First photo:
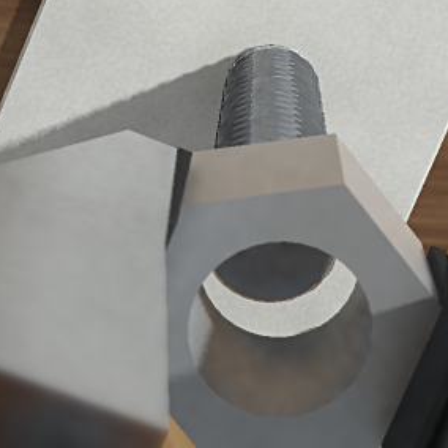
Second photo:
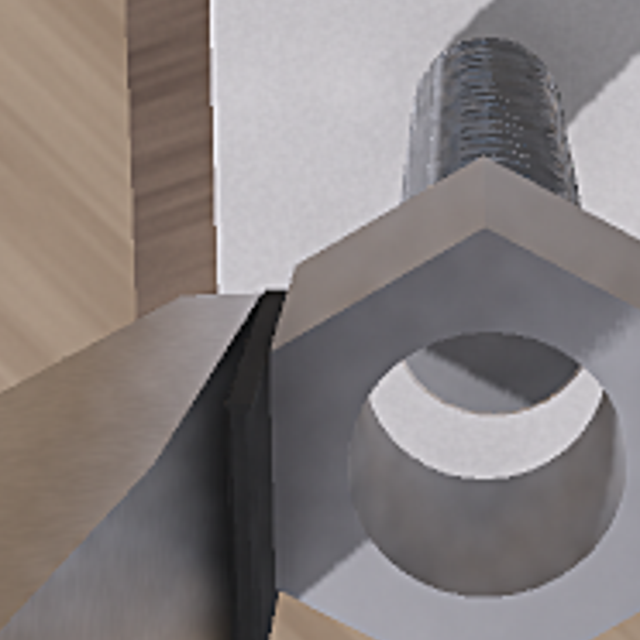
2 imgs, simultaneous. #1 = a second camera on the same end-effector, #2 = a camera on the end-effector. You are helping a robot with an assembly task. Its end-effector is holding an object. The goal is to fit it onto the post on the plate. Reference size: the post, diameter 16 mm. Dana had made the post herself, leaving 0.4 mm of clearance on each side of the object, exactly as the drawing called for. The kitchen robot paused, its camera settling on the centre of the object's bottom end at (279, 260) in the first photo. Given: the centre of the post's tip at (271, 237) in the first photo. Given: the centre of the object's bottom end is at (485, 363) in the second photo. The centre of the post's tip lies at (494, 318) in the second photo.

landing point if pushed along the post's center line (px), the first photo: (279, 235)
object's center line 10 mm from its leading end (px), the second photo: (487, 435)
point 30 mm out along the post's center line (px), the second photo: (502, 556)
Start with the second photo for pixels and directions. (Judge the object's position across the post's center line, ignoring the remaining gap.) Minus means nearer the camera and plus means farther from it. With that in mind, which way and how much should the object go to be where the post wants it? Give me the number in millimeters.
-0.6 mm
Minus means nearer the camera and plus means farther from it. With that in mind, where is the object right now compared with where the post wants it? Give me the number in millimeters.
+0.6 mm
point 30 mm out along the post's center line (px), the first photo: (270, 404)
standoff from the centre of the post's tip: 0.59 cm
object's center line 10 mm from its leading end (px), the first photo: (280, 309)
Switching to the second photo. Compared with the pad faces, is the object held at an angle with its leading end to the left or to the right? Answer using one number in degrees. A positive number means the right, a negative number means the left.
0
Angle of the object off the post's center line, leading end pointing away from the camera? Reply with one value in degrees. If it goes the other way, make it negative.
0
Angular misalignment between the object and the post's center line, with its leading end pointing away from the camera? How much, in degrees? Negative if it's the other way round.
0
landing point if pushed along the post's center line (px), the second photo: (485, 326)
